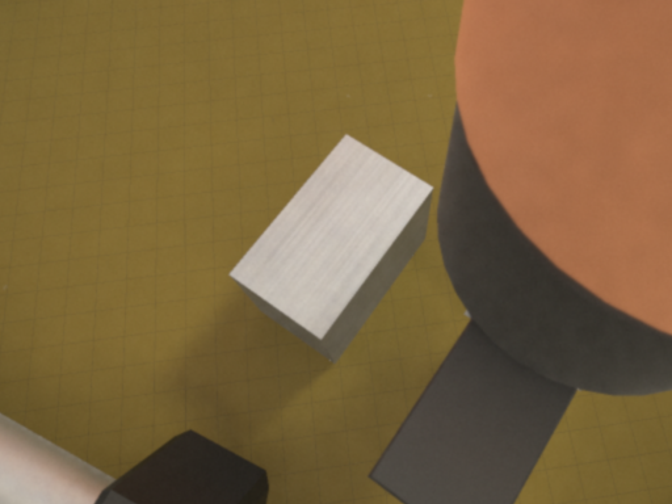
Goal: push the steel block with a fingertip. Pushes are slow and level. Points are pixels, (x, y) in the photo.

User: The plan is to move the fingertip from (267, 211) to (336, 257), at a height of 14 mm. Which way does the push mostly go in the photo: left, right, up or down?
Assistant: right

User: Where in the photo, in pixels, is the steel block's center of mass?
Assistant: (340, 254)

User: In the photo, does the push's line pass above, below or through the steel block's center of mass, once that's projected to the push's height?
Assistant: Through it

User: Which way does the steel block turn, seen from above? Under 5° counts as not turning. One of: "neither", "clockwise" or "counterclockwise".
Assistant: neither
